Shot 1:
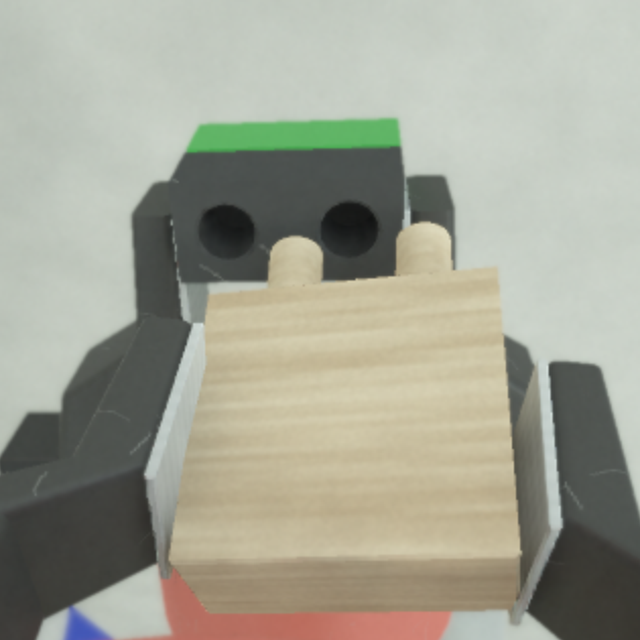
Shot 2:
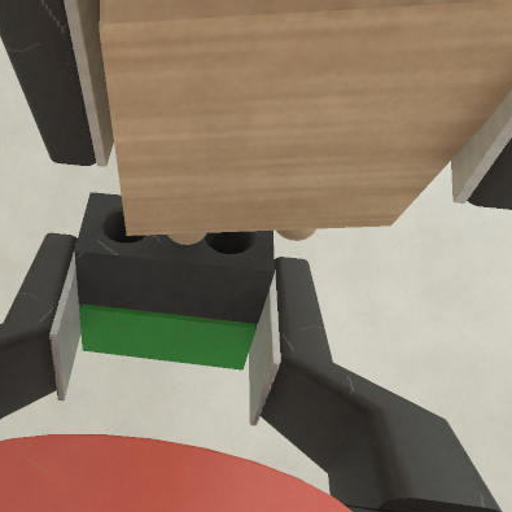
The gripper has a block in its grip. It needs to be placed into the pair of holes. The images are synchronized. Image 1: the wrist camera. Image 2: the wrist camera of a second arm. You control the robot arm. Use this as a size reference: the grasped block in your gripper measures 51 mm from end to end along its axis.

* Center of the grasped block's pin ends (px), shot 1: x=358, y=246
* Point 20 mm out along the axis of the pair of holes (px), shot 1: x=275, y=295
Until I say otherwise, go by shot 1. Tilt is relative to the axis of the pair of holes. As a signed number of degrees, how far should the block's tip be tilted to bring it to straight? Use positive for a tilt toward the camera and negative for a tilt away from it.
-22.4°
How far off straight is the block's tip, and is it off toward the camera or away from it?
22.4°, toward the camera
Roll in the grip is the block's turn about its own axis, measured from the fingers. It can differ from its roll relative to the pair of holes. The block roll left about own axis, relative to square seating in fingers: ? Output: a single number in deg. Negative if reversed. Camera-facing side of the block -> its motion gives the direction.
11.8
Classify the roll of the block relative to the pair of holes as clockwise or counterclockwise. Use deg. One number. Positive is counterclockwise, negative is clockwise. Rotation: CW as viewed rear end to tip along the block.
8.0
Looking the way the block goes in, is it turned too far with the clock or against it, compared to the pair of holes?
Against it
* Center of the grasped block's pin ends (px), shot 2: x=240, y=223
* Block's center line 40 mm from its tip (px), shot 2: x=297, y=41
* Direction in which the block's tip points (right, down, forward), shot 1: [0.07, -0.85, 0.53]
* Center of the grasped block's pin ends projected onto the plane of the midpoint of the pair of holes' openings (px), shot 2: x=236, y=238
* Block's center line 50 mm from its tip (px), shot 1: x=347, y=582
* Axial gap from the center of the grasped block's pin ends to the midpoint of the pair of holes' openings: 3.4 mm
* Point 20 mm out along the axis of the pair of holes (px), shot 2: x=188, y=126
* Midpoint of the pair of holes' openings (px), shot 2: x=176, y=229
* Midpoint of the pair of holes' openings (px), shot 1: x=287, y=232
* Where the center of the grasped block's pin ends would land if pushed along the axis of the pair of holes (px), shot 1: x=359, y=236
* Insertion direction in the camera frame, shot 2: [-0.01, 0.63, 0.78]
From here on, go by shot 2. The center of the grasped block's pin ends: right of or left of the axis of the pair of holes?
Right
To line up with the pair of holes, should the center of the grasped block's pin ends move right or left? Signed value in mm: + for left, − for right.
10.2
